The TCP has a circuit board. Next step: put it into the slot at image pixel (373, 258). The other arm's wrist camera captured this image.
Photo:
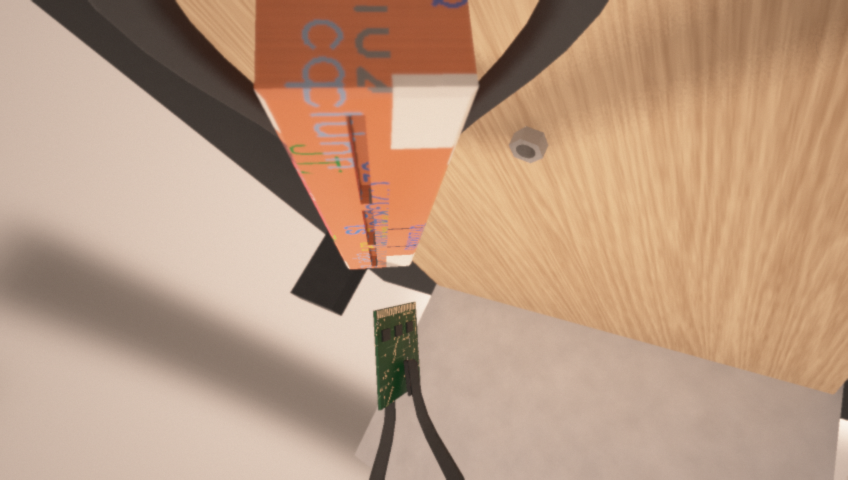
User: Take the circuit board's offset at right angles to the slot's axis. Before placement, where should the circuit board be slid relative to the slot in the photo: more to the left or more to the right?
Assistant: It should be slid more to the left.

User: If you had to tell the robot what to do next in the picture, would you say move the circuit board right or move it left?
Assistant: I'd say move it left.

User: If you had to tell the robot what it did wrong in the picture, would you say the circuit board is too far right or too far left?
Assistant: I'd say it's too far right.

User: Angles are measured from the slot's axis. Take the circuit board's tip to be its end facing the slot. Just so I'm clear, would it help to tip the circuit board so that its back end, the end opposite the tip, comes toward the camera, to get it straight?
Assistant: Yes

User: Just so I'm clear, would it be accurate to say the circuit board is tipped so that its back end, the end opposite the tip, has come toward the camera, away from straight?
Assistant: No

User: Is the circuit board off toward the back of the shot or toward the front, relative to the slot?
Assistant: Toward the back

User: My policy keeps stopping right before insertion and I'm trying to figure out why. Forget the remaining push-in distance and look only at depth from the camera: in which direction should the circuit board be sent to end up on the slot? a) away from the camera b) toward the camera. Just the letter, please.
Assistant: b
